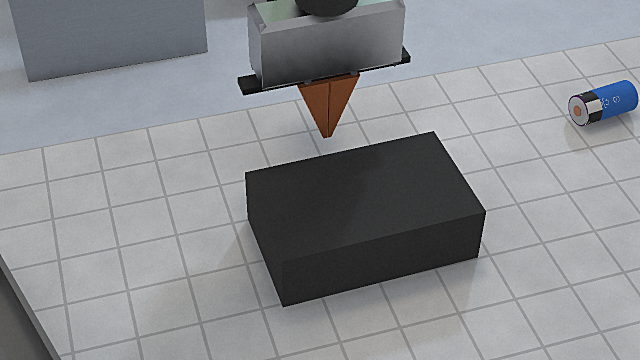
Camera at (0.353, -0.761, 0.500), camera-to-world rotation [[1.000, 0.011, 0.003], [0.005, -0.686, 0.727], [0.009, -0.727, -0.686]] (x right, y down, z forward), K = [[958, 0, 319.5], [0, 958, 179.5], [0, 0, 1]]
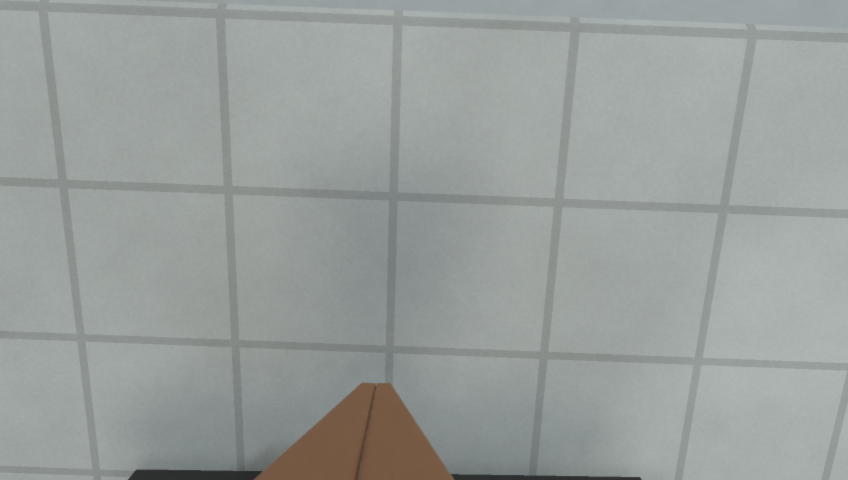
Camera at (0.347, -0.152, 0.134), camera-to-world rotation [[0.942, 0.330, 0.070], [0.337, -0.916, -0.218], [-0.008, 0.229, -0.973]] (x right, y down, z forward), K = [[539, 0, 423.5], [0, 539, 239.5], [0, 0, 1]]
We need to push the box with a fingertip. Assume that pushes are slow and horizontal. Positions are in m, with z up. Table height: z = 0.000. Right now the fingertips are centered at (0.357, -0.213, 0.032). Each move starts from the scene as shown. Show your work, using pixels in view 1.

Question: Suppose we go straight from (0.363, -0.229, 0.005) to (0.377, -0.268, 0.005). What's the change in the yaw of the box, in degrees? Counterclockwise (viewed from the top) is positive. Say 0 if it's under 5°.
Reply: Center of mass: (361, 215)
Path: (331, 172) to (350, 210)
The line of the push goes through the center of mass.
That leaves almost no lever to turn it.
Answer: 0

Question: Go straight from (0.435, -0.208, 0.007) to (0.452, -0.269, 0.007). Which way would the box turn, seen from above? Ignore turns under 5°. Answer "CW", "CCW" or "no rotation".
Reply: Center of mass: (361, 215)
Path: (424, 154) to (453, 210)
Looking along the push, its line passes 0.071 m left of the center of mass.
Pushing on the left turns it clockwise.
Answer: CW

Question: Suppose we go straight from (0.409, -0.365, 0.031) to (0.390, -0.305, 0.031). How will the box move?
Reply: Center of mass: (361, 215)
Path: (404, 290) to (372, 222)
Looking along the push, its line passes 0.001 m right of the center of mass.
That leaves almost no lever to turn it.
Answer: It slides along with almost no turn.
